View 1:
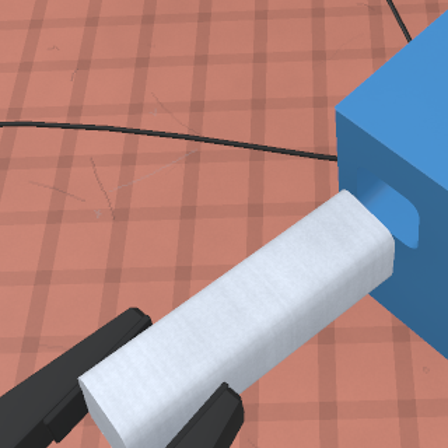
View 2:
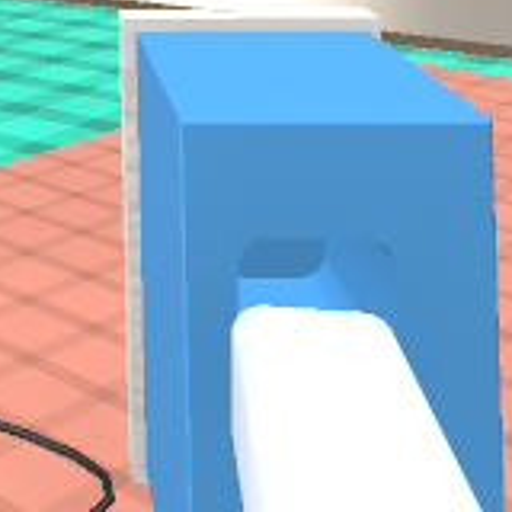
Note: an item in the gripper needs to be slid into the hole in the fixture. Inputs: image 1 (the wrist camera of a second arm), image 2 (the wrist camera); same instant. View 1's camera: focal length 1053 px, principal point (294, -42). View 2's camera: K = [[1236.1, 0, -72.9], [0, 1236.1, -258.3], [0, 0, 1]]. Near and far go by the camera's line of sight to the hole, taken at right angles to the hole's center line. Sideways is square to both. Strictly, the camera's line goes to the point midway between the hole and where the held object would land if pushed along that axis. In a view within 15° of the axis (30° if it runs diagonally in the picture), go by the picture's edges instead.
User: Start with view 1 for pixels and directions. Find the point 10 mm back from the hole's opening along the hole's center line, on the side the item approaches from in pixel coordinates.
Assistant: (363, 230)

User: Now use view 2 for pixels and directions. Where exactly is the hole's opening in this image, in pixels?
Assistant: (318, 316)

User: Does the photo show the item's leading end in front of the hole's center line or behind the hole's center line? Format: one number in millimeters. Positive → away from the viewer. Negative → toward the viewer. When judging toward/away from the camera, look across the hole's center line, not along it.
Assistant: 5.9

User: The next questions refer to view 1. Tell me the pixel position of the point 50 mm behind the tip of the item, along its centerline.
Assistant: (224, 338)

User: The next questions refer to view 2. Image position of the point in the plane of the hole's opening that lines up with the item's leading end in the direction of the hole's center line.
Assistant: (303, 370)

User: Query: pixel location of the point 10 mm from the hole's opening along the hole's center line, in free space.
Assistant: (336, 348)

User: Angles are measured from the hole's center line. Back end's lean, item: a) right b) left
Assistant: b

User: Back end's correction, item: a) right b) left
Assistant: a

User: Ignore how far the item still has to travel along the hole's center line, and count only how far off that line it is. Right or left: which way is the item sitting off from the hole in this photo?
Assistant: left

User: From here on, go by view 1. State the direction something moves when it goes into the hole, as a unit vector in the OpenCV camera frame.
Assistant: [0.70, -0.52, 0.49]

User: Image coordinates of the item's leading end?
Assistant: (366, 232)

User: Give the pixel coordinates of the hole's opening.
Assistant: (387, 207)

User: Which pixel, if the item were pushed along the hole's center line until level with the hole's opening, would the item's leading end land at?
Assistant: (381, 218)

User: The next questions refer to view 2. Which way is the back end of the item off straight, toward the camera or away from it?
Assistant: Toward the camera, by 5°.

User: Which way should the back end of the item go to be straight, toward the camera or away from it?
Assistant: Away from the camera, by 5°.

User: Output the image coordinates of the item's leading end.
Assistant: (314, 391)
